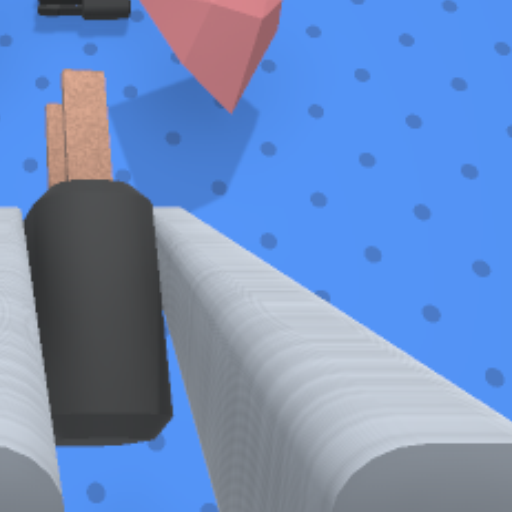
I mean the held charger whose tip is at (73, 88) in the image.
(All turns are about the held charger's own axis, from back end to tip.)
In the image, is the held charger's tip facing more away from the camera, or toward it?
away
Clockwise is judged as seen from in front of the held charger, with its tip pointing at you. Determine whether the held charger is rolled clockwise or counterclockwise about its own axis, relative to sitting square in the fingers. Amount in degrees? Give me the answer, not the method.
counterclockwise, 7.3 degrees
